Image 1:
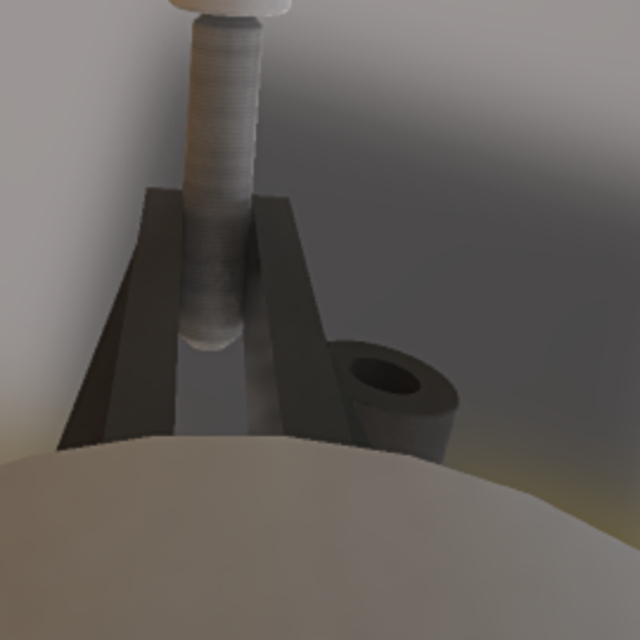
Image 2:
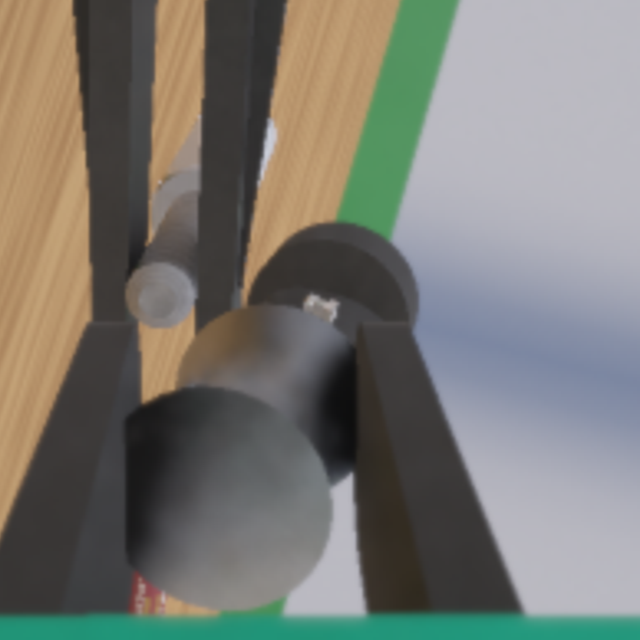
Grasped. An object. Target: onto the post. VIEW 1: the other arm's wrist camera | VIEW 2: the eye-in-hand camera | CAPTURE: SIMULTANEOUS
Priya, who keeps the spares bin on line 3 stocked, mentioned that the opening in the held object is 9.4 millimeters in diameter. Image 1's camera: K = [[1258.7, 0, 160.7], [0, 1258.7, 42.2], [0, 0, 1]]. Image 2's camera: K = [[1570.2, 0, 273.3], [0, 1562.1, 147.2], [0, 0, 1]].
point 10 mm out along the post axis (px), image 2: [146, 325]
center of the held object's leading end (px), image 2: [340, 297]
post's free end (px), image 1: [207, 343]
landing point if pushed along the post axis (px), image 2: [340, 293]
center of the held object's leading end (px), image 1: [384, 375]
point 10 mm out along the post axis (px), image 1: [202, 415]
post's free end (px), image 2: [157, 300]
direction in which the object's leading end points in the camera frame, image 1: [0.21, -0.96, -0.20]
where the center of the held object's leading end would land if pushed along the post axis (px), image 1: [385, 363]
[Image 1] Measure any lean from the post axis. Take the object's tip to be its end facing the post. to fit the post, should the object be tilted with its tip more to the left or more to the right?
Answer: left
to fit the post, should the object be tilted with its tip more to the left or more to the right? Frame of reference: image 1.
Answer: left
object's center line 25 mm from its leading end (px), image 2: [296, 367]
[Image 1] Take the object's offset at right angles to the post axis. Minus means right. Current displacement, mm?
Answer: -22.6 mm
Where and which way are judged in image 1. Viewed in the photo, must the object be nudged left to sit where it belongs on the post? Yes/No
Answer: Yes
